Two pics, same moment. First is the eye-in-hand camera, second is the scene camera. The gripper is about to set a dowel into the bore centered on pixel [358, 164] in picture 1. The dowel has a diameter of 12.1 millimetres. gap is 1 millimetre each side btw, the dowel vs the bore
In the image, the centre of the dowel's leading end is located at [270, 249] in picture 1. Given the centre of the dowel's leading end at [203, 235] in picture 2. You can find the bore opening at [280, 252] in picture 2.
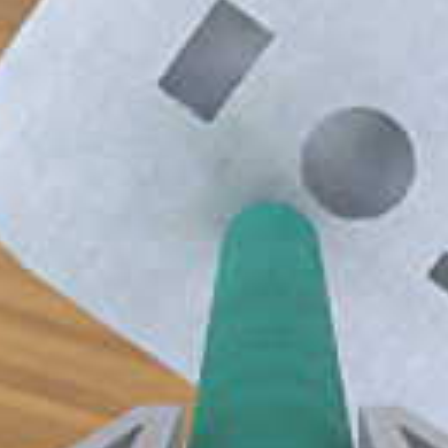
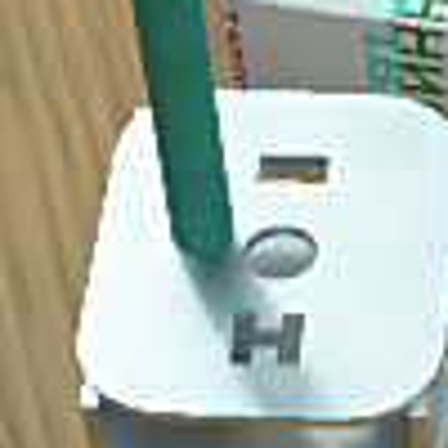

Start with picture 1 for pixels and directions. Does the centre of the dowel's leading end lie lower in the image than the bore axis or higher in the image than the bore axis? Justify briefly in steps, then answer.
Tip at [270, 249], bore at [358, 164]
Gap along the axis ≈ 1.1 mm
Pushed straight in, it lands at [270, 247]
Its miss has a component of 82.8 px down in the image
Scale that way ≈ 8.01 px/mm
Offset = 82.8 / 8.01 = 10.3 mm
Final answer: lower
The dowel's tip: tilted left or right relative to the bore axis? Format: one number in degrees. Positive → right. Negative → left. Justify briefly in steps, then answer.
Tip at [270, 249]
50 mm back along its center line: [270, 385]
If it were straight, that would be at [270, 385]
The difference has a component of 0.0 px right
At about 11.94 px/mm, that's 0.0 / 11.94 = 0.0 mm
Its back end leans asin(0.0 / 50) = 0° that way
Final answer: 0
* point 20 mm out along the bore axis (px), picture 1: [370, 194]
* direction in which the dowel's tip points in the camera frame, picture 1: [0.00, -0.16, 0.99]
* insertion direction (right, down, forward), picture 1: [0.00, -0.16, 0.99]
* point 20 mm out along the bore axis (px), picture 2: [270, 170]
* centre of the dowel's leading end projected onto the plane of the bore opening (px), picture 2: [204, 239]
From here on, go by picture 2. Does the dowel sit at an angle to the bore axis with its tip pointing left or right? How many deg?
0°
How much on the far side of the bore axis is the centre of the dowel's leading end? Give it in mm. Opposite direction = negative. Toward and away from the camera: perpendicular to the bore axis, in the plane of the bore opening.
+5.7
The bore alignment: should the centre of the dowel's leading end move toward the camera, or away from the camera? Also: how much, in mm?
toward, 5.7 mm
